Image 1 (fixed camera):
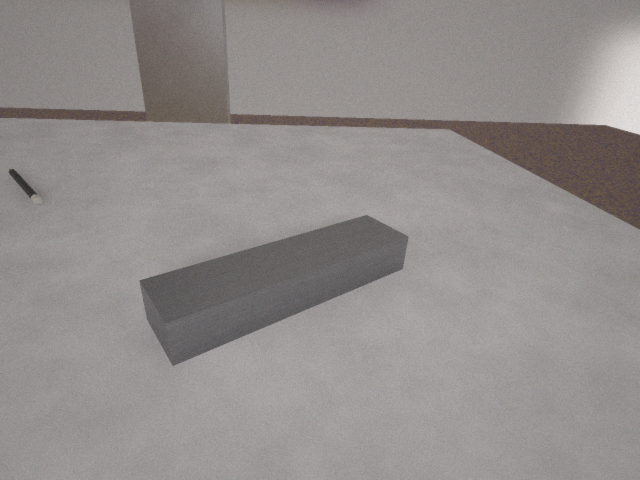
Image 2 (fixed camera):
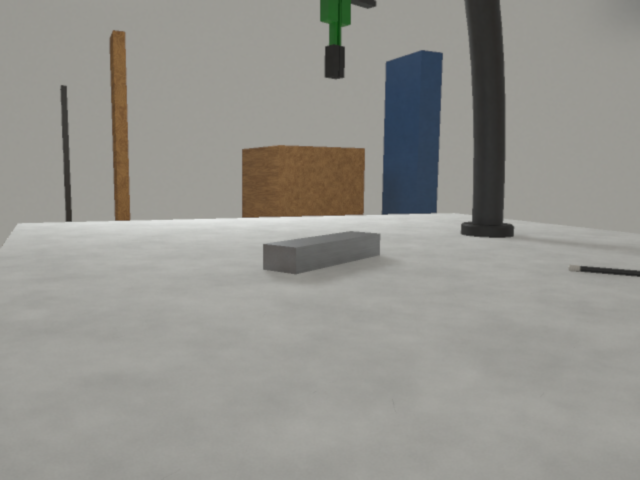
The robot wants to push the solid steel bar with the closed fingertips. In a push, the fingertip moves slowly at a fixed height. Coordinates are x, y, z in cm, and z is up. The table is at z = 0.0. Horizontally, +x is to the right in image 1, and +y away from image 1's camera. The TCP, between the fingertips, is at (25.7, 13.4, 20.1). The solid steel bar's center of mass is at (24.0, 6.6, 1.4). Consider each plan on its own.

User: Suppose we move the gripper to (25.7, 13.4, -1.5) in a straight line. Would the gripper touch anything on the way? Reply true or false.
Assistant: true

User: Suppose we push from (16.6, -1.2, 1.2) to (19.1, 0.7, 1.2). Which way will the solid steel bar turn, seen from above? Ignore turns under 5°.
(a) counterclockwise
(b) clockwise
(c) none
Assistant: c

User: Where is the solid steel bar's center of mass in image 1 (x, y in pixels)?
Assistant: (291, 273)

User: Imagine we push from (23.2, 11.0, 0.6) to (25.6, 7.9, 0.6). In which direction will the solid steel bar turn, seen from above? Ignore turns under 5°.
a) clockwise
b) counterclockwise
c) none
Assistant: a

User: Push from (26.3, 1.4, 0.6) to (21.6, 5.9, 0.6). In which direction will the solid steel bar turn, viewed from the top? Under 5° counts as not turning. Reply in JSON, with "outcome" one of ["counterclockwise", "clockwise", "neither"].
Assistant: {"outcome": "clockwise"}

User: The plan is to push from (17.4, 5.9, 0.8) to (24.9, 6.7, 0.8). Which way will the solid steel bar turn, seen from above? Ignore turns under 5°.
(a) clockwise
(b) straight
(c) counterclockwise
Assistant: c
